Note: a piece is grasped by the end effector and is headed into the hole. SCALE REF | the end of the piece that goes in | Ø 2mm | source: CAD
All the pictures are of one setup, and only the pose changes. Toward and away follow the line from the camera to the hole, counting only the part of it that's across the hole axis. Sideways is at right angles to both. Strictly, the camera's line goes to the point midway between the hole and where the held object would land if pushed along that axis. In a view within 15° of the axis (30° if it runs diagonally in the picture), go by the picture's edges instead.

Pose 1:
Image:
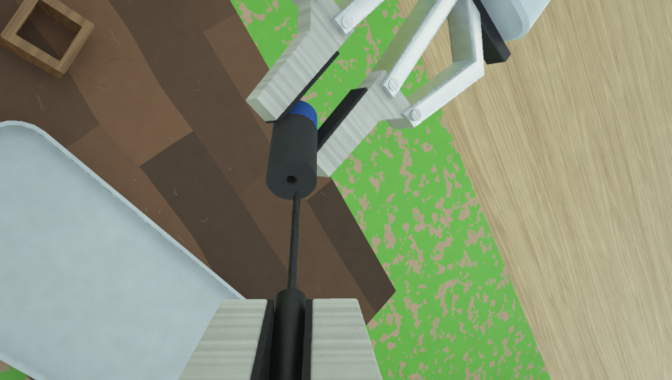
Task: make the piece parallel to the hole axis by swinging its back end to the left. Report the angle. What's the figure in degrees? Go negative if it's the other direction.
0
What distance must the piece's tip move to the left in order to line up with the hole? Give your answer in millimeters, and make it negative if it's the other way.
1.8
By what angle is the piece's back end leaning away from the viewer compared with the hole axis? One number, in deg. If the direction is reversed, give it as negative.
0
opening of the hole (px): [291, 180]

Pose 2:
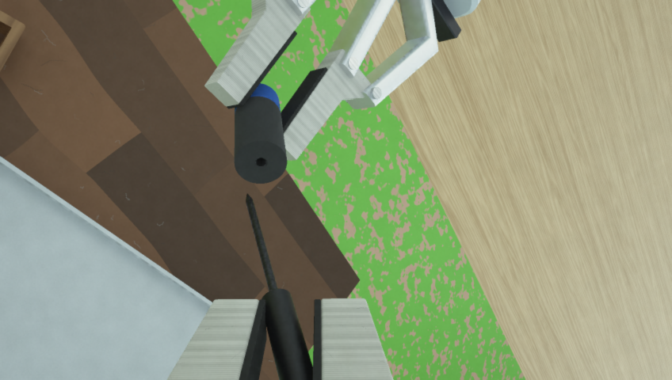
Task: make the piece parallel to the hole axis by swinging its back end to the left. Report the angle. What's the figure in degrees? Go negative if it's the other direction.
8
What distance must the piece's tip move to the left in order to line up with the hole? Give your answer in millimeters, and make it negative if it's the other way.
-4.1
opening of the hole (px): [260, 163]

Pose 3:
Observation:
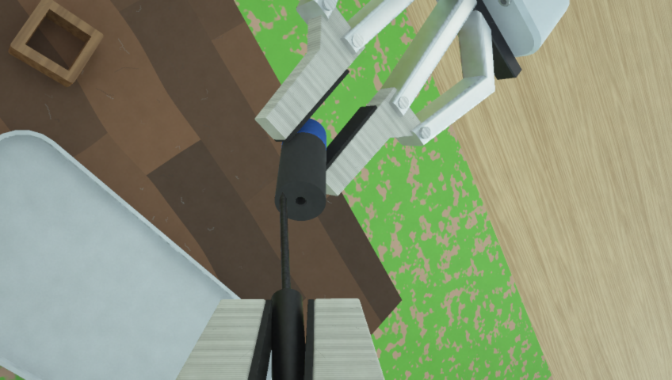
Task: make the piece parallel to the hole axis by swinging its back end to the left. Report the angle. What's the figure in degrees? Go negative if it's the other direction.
5
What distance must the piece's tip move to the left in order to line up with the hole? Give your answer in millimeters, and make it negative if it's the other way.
-5.2
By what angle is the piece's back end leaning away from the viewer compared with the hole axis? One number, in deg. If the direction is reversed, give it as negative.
-1
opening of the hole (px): [300, 201]

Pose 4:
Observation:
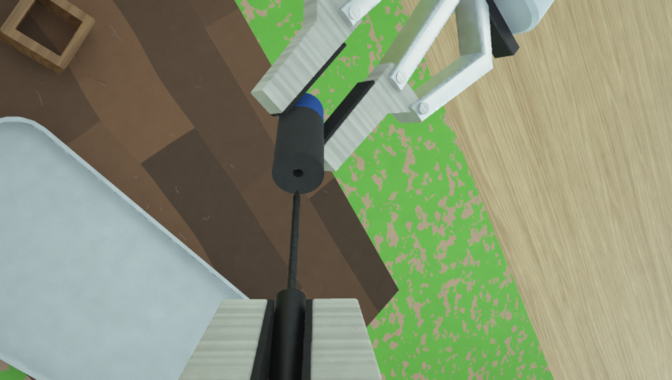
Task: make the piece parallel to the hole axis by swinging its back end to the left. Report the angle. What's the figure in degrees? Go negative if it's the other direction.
0
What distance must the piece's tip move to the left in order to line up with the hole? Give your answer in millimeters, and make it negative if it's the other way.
0.0
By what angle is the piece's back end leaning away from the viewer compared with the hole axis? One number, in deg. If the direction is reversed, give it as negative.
0
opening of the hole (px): [298, 173]

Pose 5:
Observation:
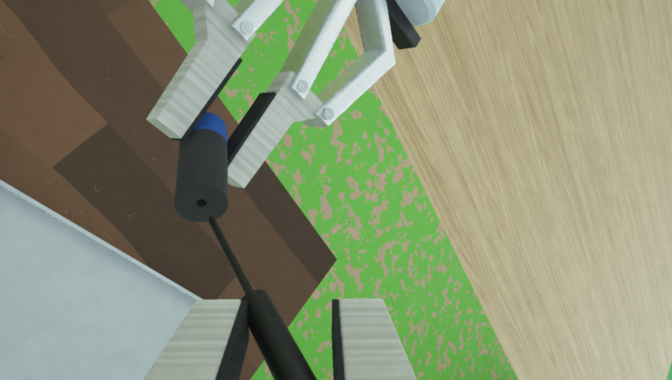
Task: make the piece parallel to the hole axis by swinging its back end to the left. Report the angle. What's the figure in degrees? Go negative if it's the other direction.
15
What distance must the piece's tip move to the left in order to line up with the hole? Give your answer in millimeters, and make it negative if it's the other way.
2.4
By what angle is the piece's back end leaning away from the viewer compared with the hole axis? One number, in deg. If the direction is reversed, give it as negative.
-16
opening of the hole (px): [201, 204]

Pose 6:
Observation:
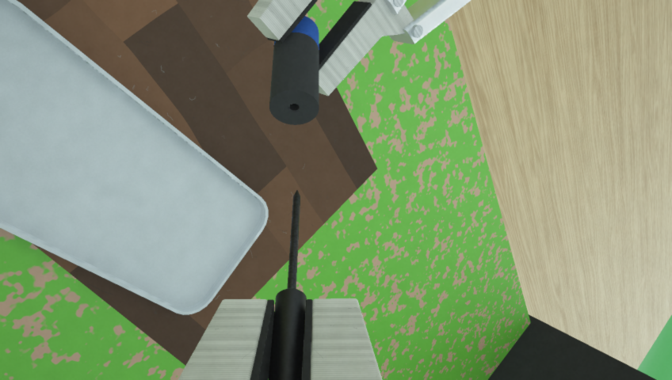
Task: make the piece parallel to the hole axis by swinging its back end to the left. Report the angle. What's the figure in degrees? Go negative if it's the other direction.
-1
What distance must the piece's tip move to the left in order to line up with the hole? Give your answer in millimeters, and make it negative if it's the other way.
1.6
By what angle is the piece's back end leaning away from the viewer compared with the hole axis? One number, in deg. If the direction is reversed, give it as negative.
-16
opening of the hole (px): [294, 108]

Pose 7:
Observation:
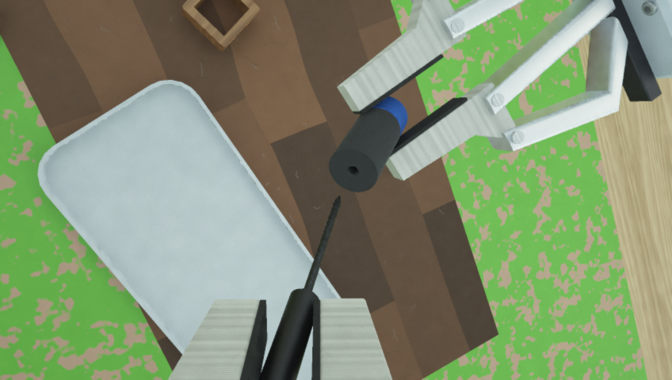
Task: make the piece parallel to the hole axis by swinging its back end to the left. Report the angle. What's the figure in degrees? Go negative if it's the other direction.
8
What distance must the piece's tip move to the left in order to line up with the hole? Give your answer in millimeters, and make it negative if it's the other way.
0.5
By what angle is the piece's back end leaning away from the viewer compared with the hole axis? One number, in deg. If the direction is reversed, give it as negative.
-4
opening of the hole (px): [352, 171]

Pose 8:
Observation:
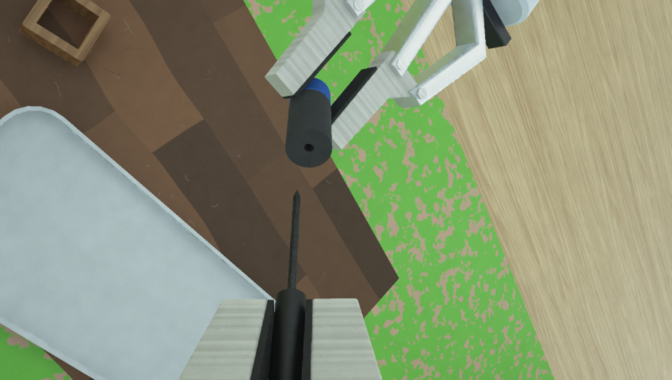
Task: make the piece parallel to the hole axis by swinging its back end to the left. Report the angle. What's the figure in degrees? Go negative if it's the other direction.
0
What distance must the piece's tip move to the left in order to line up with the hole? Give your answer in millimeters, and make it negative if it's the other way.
-2.9
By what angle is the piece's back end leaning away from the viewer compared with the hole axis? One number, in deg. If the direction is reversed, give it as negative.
0
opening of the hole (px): [308, 148]
